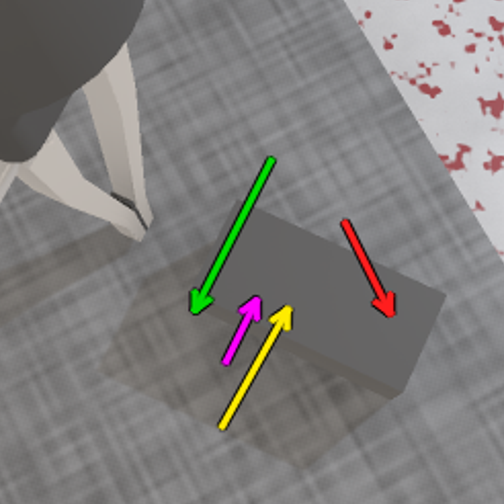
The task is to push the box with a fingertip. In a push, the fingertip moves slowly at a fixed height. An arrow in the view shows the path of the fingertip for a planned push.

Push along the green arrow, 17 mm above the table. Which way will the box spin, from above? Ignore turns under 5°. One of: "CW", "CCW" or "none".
CCW
